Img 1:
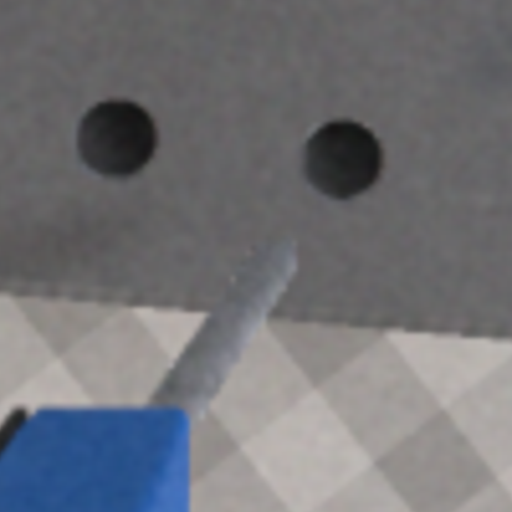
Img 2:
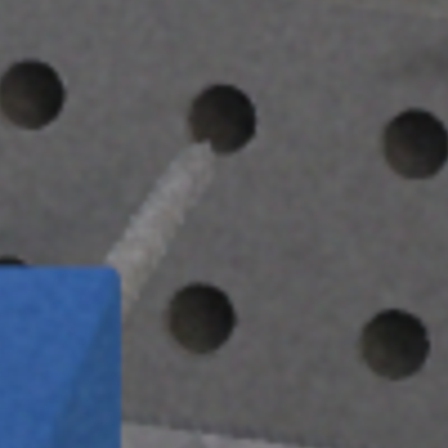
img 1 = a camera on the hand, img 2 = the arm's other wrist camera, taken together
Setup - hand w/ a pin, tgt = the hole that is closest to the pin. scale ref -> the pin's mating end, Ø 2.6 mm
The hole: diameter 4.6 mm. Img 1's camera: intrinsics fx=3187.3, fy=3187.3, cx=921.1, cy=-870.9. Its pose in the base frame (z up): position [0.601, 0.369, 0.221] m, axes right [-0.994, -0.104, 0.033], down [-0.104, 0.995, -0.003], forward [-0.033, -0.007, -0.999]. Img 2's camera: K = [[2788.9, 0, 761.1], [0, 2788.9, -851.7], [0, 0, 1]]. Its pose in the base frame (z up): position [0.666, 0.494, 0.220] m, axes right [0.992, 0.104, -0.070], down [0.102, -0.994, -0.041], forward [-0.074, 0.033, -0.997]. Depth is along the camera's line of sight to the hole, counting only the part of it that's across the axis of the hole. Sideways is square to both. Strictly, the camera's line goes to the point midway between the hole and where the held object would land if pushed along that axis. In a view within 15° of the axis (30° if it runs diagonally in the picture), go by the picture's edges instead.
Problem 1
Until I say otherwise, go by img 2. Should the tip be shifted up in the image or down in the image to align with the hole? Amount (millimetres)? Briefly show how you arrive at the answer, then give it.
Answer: Tip at [207, 144], hole at [221, 121]
Gap along the axis ≈ 9.3 mm
Pushed straight in, it lands at [244, 101]
Its miss has a component of 20.6 px up in the image
Scale that way ≈ 15.1 px/mm
Offset = 20.6 / 15.1 = 1.4 mm
So: down, 1.4 mm
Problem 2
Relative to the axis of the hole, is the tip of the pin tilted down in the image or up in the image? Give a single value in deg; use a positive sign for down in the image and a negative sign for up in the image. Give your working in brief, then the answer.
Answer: Tip at [207, 144]
20 mm back along its center line: [130, 263]
If it were straight, that would be at [112, 256]
The difference has a component of 6.7 px down in the image
At about 17.93 px/mm, that's 6.7 / 17.93 = 0.4 mm
Its rear end leans asin(0.4 / 20) = 1° that way, so its tip points up in the image
So: -1
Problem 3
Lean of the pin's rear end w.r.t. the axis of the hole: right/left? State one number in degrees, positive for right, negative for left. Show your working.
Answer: Tip at [207, 144]
20 mm back along its center line: [130, 263]
If it were straight, that would be at [112, 256]
The difference has a component of 18.0 px right
At about 17.33 px/mm, that's 18.0 / 17.33 = 1.0 mm
Its rear end leans asin(1.0 / 20) = 3° that way, so its tip points left
So: 3
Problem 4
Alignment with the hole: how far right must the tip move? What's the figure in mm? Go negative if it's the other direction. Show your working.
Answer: Tip at [207, 144], hole at [221, 121]
Gap along the axis ≈ 9.3 mm
Pushed straight in, it lands at [244, 101]
Its miss has a component of 22.9 px right
Scale that way ≈ 14.67 px/mm
Offset = 22.9 / 14.67 = 1.6 mm
So: -1.6
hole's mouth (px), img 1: [341, 161]
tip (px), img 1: [288, 239]
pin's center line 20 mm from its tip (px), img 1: [200, 370]
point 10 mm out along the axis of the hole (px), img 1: [314, 218]
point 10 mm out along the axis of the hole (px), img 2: [180, 169]
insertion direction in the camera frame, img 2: [0.07, 0.04, 1.00]
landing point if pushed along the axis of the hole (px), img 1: [314, 184]
